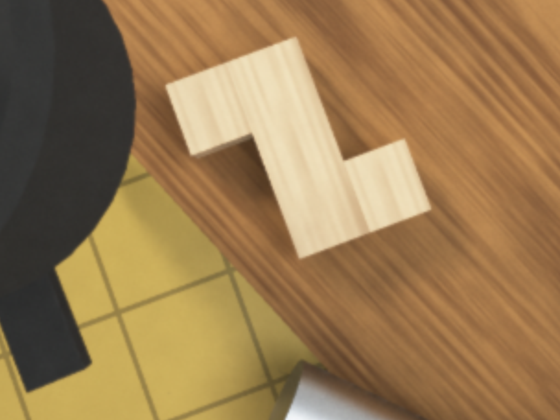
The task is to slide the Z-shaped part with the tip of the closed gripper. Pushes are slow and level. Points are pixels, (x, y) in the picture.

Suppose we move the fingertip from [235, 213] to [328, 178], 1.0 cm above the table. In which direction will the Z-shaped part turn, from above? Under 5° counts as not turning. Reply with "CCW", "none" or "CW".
CCW
